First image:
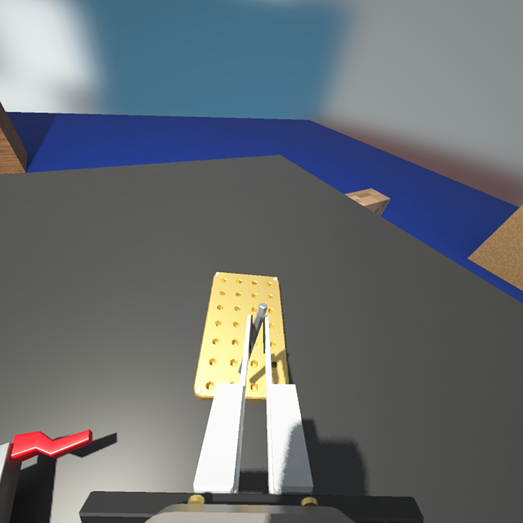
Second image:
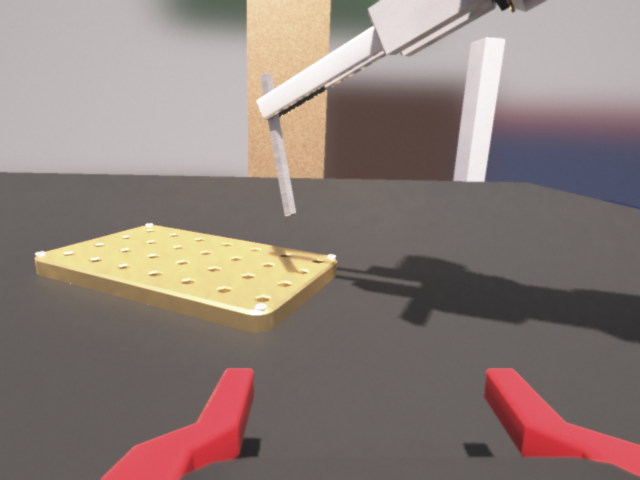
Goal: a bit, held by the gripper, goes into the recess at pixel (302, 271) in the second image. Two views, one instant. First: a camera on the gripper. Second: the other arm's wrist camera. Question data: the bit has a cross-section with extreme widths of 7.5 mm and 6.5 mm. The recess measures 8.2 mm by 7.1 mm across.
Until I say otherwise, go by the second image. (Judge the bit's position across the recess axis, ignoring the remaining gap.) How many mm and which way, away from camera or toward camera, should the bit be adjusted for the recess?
15.3 mm away from the camera.
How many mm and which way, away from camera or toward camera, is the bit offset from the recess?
15.3 mm toward the camera.
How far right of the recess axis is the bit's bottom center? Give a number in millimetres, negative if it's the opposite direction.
-7.9
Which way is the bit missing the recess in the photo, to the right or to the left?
It's missing it to the left.
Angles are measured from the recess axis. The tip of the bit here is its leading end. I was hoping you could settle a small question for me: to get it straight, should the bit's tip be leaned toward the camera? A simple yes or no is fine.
No
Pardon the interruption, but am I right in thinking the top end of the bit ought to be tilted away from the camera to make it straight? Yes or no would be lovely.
No
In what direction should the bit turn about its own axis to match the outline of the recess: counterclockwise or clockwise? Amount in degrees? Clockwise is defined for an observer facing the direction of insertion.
Hard to tell from this view: probably between 7° clockwise and 26° counterclockwise. A closer look or another angle would help.
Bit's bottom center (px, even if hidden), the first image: (241, 371)
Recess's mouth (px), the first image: (254, 386)
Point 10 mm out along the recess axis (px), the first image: (255, 383)
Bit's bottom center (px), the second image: (290, 215)
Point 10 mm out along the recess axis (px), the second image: (302, 256)
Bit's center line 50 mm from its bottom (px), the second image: (275, 127)
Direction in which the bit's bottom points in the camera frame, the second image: [0.17, 0.98, 0.03]
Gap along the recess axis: 39.4 mm
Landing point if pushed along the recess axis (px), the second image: (289, 280)
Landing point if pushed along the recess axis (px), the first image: (238, 386)
